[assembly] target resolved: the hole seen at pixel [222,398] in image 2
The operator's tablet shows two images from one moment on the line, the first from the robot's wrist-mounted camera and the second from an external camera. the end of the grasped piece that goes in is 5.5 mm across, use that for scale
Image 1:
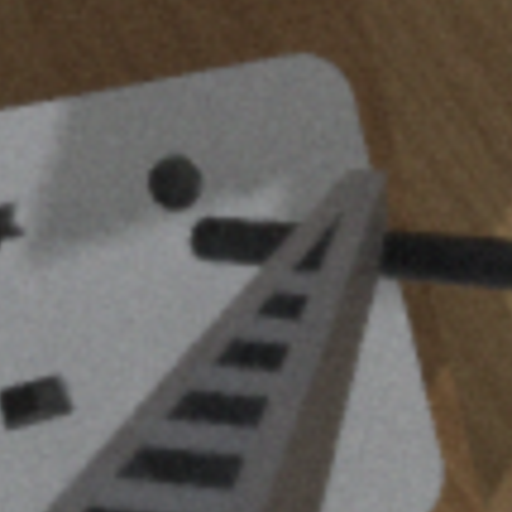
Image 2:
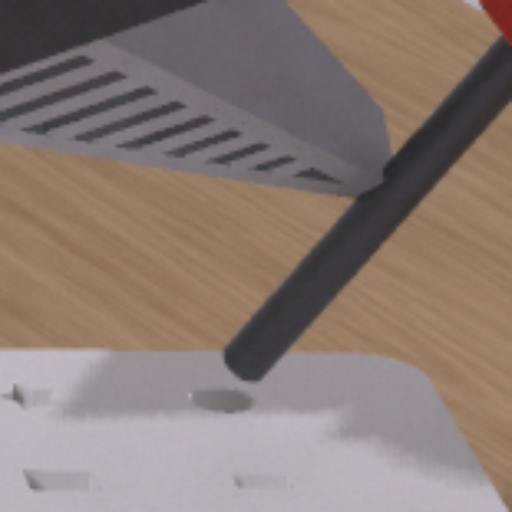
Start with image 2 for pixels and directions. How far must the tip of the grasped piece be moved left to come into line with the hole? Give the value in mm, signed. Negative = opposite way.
1
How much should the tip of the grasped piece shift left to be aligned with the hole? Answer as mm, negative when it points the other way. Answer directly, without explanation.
1
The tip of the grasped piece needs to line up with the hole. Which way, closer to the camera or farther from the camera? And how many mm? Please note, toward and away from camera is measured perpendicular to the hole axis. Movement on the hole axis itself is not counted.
Farther, 8 mm
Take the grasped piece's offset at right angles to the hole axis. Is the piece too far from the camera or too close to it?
Too close to the camera, by 8 mm.
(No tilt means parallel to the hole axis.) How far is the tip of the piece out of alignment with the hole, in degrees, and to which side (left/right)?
30 degrees, left
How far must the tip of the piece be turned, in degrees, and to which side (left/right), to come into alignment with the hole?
30 degrees, right
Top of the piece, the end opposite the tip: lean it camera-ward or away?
Away
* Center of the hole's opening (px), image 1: (177, 182)
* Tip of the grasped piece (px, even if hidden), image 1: (202, 238)
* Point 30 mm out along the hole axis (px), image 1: (246, 149)
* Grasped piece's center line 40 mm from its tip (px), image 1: (471, 261)
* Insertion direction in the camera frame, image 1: [-0.49, 0.19, 0.85]
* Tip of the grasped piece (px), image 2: (239, 367)
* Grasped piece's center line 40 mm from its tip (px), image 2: (463, 115)
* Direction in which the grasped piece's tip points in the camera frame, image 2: [-0.56, 0.65, 0.52]
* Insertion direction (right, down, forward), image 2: [-0.08, 0.89, 0.44]
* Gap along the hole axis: 7 mm
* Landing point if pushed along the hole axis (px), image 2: (231, 427)
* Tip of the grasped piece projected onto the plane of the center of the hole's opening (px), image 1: (186, 243)
